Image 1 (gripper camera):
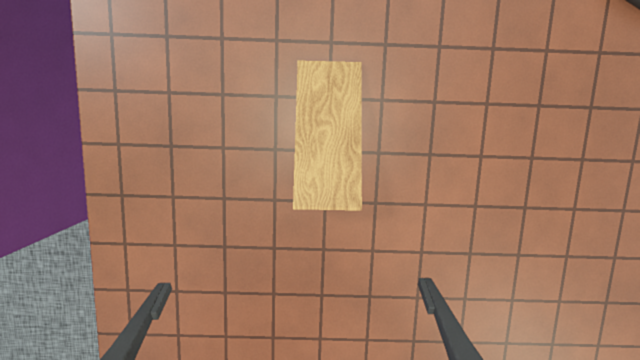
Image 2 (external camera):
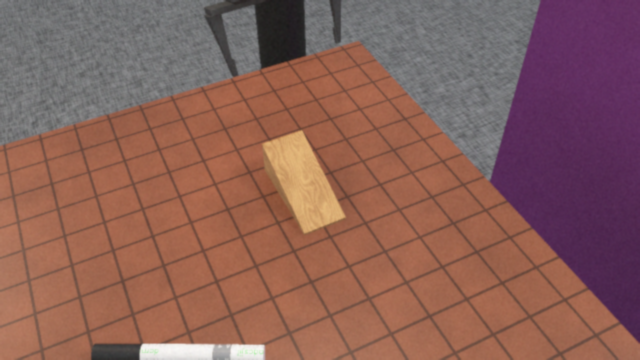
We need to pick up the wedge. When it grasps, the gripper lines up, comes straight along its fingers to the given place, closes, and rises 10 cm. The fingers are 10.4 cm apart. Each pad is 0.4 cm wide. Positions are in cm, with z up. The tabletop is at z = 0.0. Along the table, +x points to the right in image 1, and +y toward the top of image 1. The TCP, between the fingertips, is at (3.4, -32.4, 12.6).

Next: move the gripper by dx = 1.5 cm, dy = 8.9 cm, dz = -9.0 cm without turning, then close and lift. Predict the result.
The fingers miss it, and close on air.

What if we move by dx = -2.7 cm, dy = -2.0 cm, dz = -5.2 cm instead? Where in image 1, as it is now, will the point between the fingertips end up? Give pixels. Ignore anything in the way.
(254, 275)

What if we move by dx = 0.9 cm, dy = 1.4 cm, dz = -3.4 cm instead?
(316, 225)

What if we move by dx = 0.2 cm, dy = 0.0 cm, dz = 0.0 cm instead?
(300, 282)

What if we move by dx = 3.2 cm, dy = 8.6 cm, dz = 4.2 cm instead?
(401, 50)

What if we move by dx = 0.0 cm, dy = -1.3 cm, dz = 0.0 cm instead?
(295, 311)

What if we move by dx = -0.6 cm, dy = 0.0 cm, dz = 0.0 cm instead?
(280, 283)
